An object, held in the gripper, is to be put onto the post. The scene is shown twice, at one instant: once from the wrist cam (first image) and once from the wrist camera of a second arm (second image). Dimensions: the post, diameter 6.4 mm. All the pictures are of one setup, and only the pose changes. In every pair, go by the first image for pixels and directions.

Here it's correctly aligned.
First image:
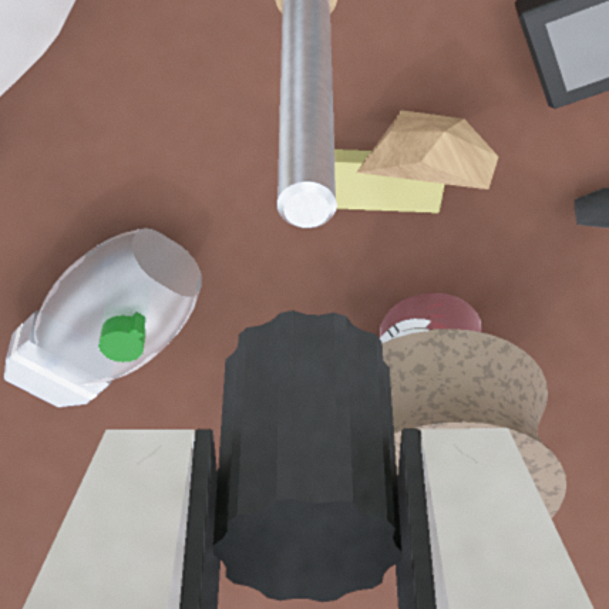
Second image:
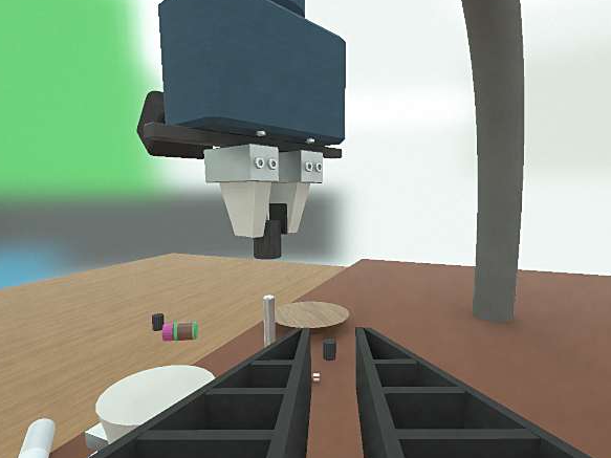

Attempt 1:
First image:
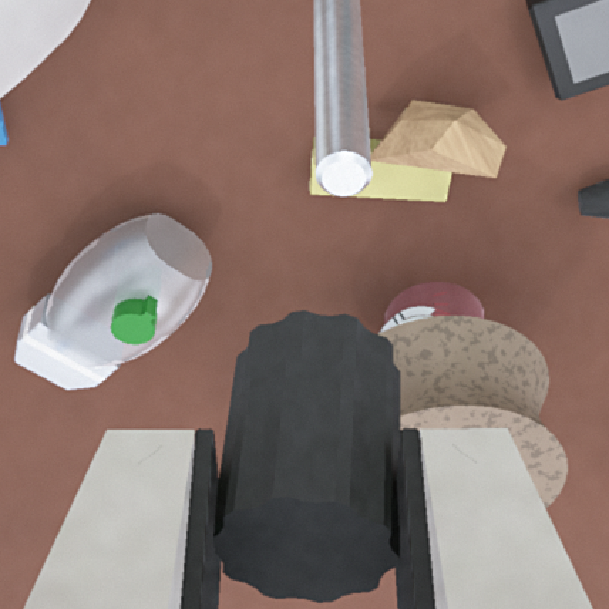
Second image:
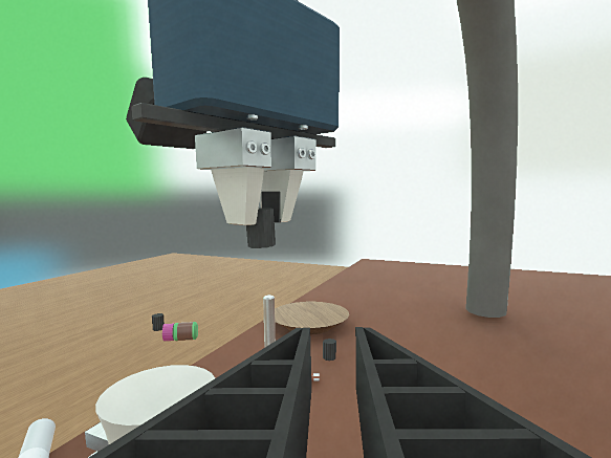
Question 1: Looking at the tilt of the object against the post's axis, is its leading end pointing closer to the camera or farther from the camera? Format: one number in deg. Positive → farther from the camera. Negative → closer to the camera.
0.3

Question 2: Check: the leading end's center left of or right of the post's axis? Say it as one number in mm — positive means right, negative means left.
-3.1

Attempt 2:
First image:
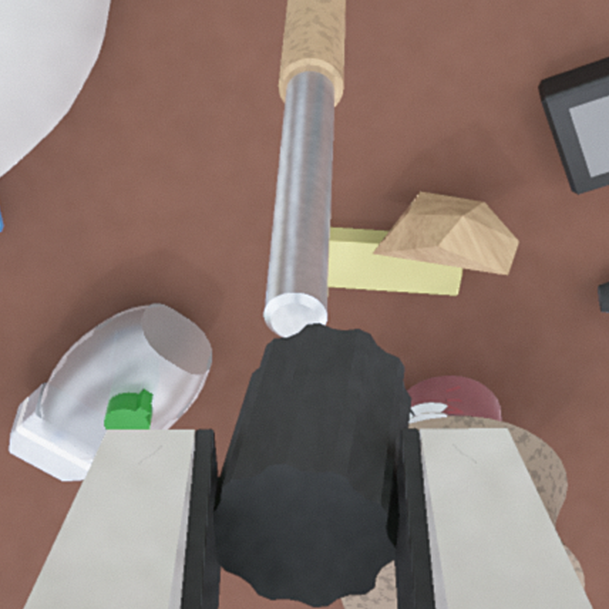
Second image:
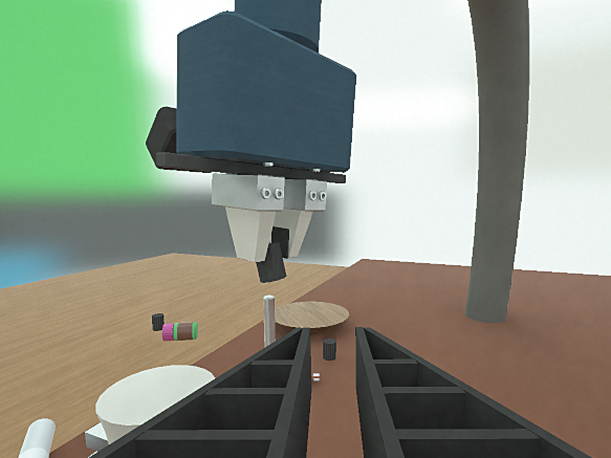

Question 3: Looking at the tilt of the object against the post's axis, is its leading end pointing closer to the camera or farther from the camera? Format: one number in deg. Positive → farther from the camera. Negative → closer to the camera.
9.9

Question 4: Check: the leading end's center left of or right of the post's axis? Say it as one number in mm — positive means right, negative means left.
3.8

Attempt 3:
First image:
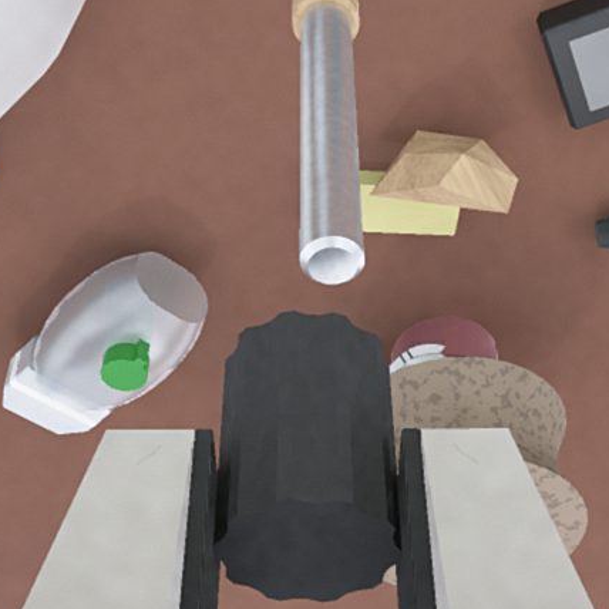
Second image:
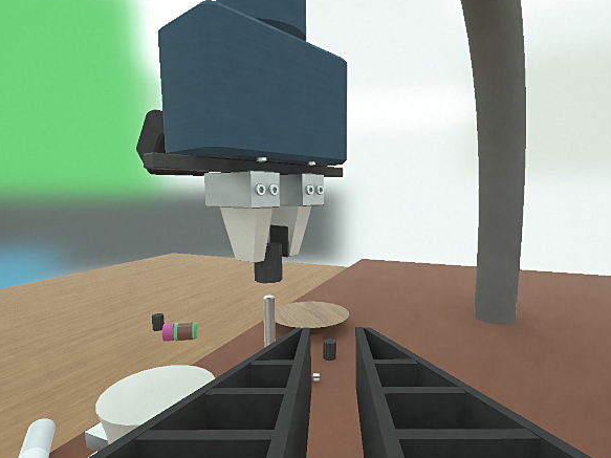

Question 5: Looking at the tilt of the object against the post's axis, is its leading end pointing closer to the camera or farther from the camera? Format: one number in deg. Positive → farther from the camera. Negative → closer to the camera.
0.0

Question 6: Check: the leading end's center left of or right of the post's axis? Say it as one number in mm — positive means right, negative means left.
-2.5

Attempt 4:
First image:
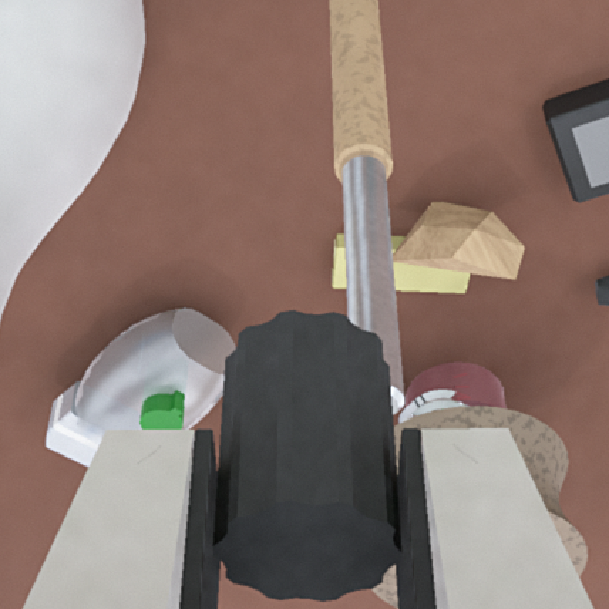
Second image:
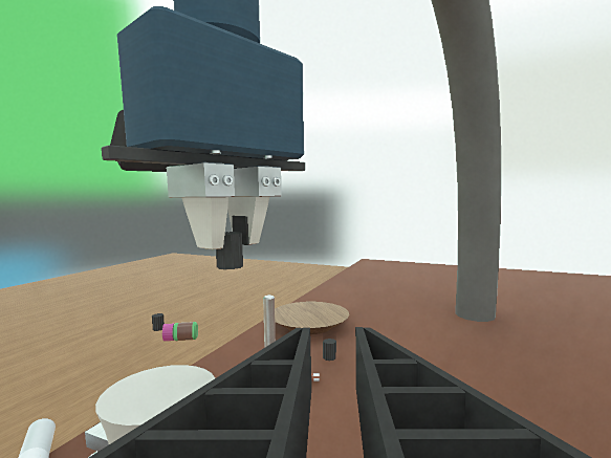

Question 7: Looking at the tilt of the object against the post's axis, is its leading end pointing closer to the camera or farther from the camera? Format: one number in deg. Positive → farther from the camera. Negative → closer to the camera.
0.0

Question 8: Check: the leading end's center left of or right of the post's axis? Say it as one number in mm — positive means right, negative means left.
-7.2

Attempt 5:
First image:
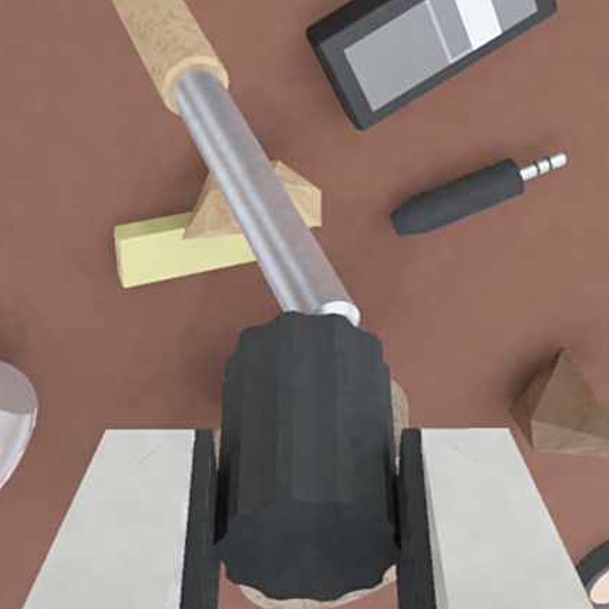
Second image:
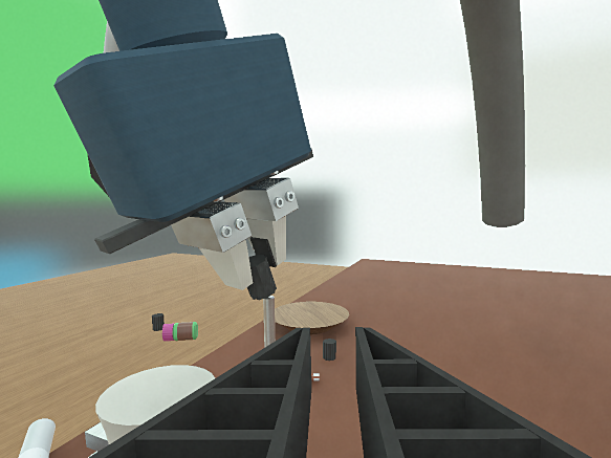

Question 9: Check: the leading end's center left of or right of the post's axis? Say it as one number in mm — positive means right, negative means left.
-3.6
